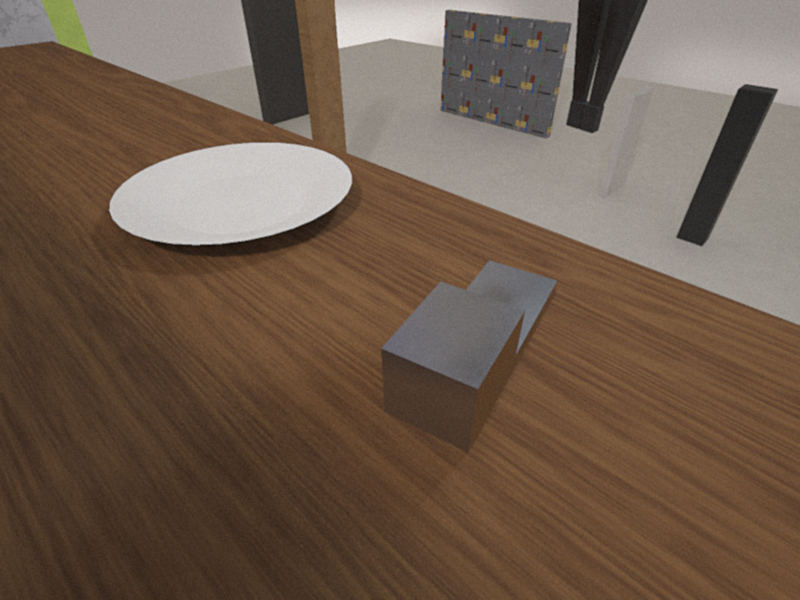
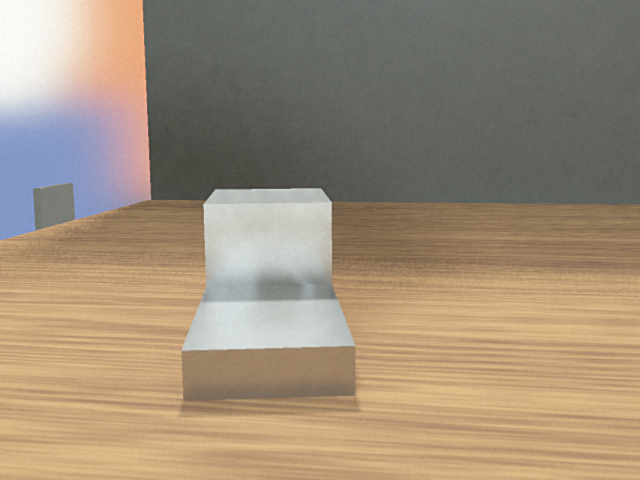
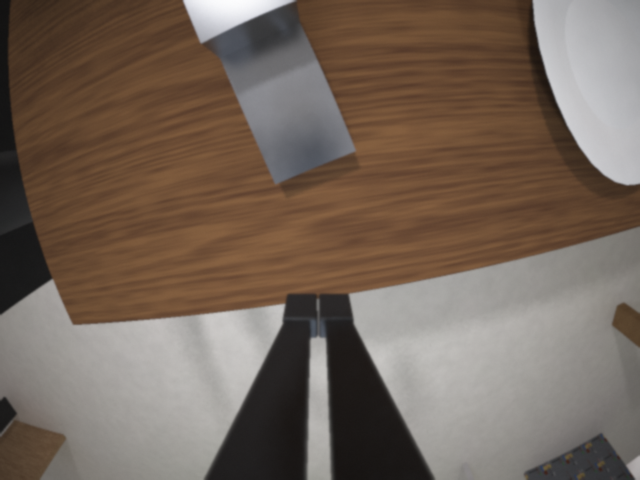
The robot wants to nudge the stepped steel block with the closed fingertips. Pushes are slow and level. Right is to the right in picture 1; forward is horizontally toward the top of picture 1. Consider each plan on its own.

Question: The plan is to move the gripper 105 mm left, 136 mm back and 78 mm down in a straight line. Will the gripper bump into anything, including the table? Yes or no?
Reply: Yes

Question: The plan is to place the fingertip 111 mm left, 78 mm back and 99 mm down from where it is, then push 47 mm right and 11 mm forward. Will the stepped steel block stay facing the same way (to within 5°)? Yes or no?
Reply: No

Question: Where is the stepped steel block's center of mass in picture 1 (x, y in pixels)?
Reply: (469, 344)

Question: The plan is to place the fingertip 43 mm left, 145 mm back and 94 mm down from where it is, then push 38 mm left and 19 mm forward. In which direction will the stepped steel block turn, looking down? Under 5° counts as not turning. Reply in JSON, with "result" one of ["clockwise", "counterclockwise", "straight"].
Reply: {"result": "clockwise"}

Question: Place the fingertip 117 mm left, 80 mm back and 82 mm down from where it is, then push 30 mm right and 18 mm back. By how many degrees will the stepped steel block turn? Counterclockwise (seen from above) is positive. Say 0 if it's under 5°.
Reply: 0

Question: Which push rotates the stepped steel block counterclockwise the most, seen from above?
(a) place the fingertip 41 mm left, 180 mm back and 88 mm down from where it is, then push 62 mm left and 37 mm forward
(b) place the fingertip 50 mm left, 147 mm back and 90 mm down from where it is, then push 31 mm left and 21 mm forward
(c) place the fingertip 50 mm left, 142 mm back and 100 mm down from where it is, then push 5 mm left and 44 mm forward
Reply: (c)
